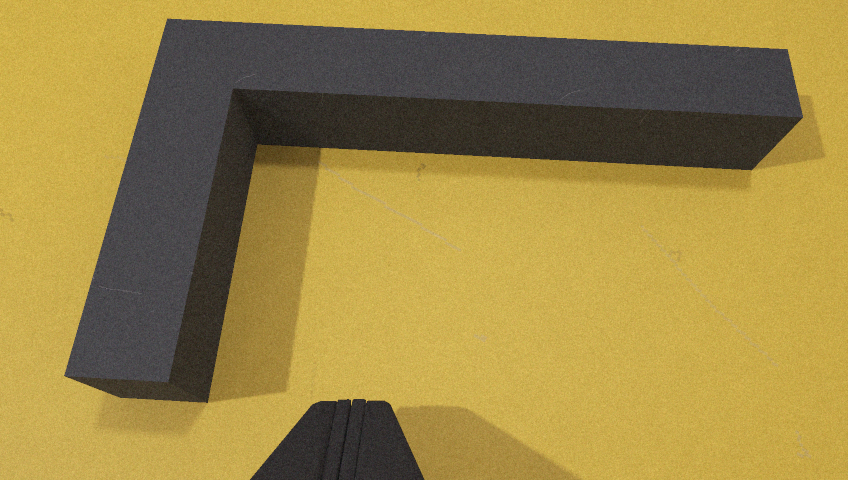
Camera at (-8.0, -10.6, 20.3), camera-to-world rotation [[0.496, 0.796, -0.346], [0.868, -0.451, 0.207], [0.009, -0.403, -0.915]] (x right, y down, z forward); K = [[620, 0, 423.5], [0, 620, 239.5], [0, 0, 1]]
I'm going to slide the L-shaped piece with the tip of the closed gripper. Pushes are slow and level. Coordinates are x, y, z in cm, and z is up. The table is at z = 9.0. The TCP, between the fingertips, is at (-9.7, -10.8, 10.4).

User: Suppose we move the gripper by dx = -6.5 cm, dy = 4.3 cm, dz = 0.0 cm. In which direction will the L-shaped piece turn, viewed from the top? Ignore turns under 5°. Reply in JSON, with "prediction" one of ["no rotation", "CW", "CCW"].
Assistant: {"prediction": "no rotation"}

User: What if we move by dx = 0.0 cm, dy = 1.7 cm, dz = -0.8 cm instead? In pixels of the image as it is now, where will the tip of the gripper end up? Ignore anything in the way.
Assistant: (443, 370)
